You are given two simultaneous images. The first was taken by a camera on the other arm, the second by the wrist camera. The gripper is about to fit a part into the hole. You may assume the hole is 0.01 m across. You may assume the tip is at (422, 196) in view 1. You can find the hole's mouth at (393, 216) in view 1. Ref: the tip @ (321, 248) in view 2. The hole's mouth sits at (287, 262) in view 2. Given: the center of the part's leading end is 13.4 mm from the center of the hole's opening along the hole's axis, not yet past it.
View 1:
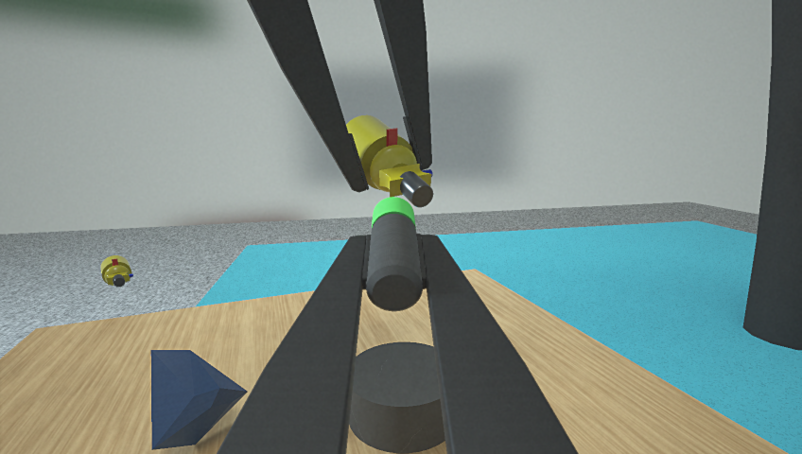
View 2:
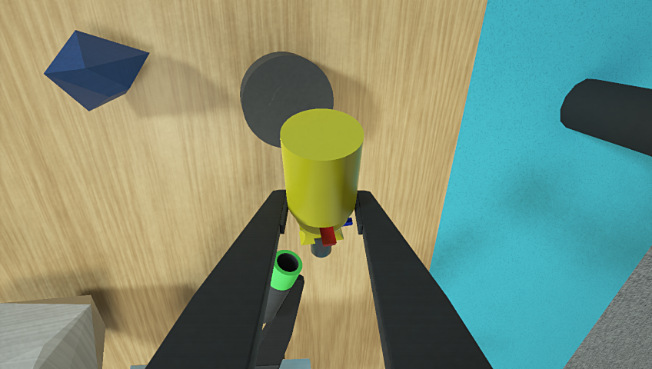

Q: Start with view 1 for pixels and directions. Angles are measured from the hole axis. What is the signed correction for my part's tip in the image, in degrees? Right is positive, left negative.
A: -22°
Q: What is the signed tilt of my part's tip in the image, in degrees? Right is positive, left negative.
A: 22°
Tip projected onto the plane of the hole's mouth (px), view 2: (310, 266)
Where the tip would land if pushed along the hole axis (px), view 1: (425, 211)
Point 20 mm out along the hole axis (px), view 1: (393, 193)
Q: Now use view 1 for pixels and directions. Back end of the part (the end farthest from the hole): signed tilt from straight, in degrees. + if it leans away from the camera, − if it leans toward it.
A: -7°
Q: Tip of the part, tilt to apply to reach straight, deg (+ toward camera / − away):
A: 7°
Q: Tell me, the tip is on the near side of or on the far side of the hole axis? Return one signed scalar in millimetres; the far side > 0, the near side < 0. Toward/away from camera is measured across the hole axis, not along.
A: -0.4
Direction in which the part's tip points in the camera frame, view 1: [0.41, 0.49, -0.77]
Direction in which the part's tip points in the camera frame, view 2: [-0.01, 0.69, 0.73]
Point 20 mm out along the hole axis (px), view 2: (302, 234)
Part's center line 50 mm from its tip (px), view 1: (375, 151)
